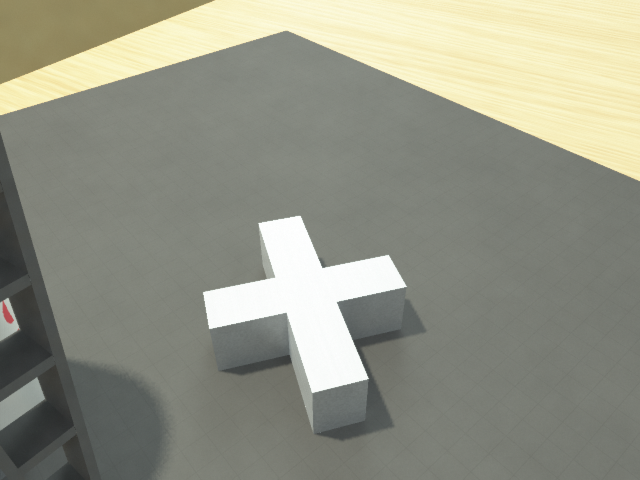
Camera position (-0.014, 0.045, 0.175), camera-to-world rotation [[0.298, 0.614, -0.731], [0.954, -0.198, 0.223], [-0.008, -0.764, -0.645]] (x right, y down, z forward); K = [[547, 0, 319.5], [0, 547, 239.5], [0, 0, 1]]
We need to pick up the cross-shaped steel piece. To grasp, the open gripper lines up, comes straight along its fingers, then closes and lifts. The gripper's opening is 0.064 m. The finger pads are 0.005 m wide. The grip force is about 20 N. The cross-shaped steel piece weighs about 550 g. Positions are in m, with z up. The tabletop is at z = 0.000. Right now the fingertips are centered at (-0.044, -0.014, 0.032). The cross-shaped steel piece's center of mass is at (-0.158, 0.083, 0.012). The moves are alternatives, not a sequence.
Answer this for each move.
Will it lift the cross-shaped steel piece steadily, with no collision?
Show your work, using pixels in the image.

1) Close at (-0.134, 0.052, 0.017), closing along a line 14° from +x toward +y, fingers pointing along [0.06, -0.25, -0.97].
Open fingertips: (206, 313) and (284, 444)
Their height above the table: 0.017 m
Way in: a finger hits the cross-shaped steel piece at (215, 290).
Answer: No.

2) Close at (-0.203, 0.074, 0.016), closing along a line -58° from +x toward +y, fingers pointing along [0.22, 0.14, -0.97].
Open fingertips: (205, 278) and (306, 207)
Their height above the table: 0.016 m
Way in: clear.
The fingers overlap it by 0.009 m from their tips.
They meet a corner or a slope.
That's too steep for friction to hold.
Answer: No.
